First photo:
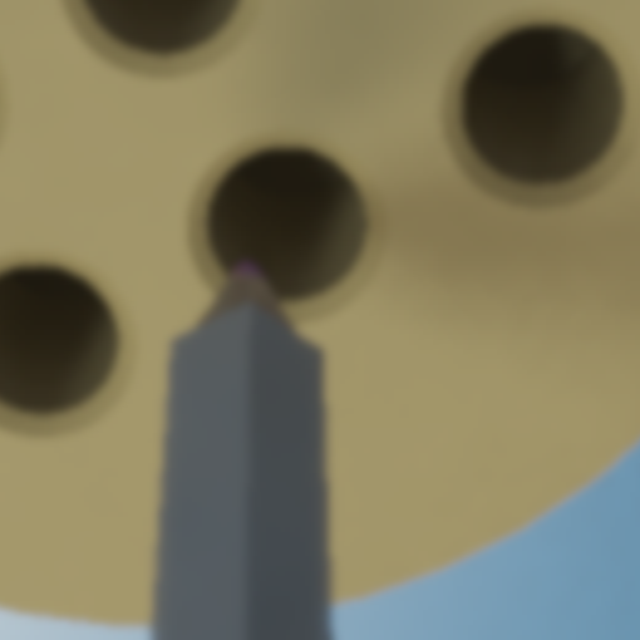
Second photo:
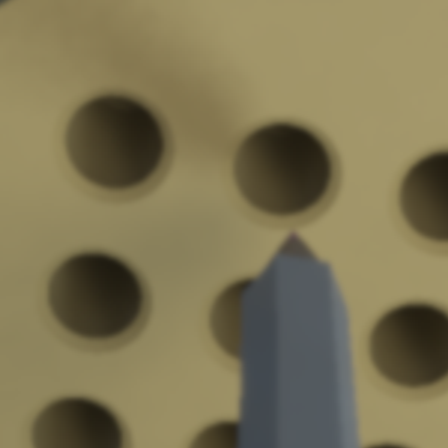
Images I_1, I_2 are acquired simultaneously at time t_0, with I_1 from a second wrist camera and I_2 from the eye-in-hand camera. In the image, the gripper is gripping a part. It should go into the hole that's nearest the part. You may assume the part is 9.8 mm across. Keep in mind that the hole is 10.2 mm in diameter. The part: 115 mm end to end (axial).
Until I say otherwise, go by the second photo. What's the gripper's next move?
Swing the part's rear end 3° away from the camera, pivoting on its leading end. Move the part 1 mm left and 2 mm towards the camera. Then guide it straight in.
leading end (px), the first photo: (246, 270)
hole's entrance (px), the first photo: (286, 229)
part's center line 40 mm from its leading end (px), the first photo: (240, 564)
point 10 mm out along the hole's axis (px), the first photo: (284, 279)
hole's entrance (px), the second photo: (282, 174)
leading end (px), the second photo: (293, 236)
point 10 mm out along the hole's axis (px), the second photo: (280, 211)
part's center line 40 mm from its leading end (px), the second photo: (298, 402)
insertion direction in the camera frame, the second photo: [0.00, -0.53, 0.85]
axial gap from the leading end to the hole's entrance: 11 mm
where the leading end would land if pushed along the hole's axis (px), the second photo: (294, 192)
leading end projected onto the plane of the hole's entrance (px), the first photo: (250, 214)
